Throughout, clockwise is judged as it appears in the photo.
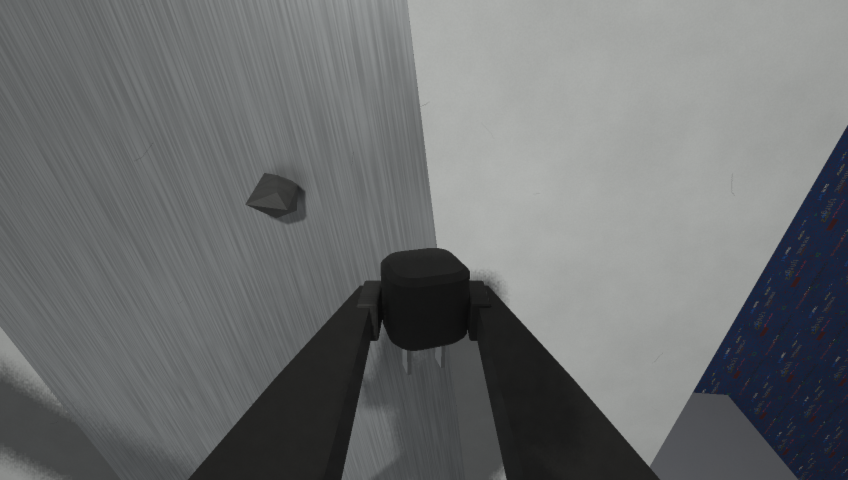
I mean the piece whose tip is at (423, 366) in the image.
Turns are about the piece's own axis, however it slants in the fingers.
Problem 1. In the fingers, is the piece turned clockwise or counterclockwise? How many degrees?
counterclockwise, 18°
